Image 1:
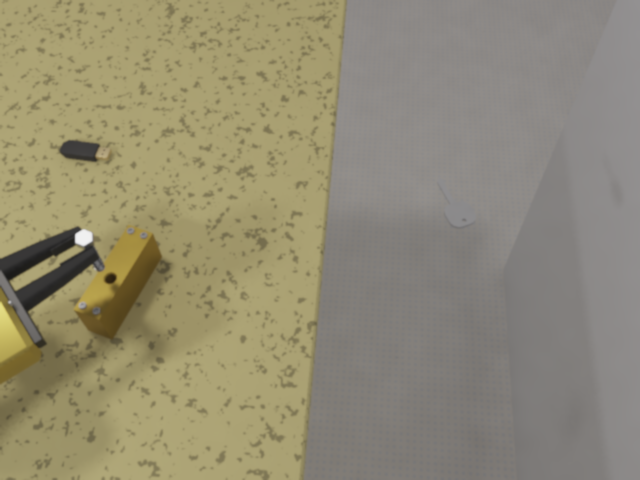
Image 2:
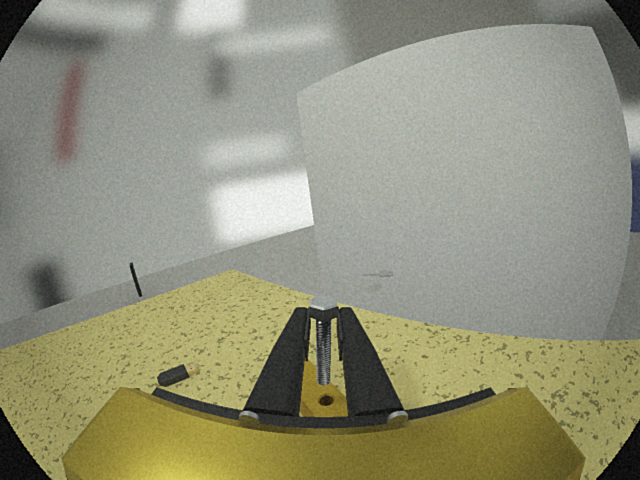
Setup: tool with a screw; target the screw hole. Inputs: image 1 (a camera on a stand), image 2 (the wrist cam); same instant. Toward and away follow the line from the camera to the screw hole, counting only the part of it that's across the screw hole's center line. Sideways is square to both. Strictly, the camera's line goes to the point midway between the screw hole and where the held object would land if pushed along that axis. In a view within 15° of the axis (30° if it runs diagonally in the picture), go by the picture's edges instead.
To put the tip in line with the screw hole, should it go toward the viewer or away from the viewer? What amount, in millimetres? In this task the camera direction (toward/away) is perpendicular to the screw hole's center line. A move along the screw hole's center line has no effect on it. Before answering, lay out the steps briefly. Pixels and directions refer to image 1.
Image 1: tip at (100, 267), screw hole at (110, 278)
Image 2: tip at (323, 381), screw hole at (326, 399)
Let g be the gap along the axis, d the offset away from image 1's camera, and s the offset to the right in image 1
s ≈ -2.8 mm
In image 1 it looks 11.1 mm out along the axis: 0.55 g + 0.84 d = 11.1
In image 2 it looks 0.8 mm across the axis (right is positive): -0.98 d + 0.21 s = 0.8
Solving: g = 22.3 mm, d = -1.4 mm
=> 1.4 mm away
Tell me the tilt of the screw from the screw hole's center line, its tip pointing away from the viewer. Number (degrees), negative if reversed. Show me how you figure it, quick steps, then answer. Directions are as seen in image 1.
If it were straight, the screw would be seen about 34° from end-on
It's seen about 27° from end-on
Its tail end leans 34 - 27 = 7° toward the viewer, so its tip points away from the viewer
=> +7
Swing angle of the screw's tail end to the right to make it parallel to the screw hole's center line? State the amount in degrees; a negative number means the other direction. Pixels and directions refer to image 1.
0
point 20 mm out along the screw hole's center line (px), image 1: (103, 266)
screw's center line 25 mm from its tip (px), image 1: (93, 254)
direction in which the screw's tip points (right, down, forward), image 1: [-0.06, 0.44, 0.90]
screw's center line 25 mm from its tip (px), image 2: (323, 349)
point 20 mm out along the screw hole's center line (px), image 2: (321, 380)
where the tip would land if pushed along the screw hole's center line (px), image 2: (328, 402)
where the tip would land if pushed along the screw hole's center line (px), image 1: (107, 281)
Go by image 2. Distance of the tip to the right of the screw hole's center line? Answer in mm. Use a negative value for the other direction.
+0.8
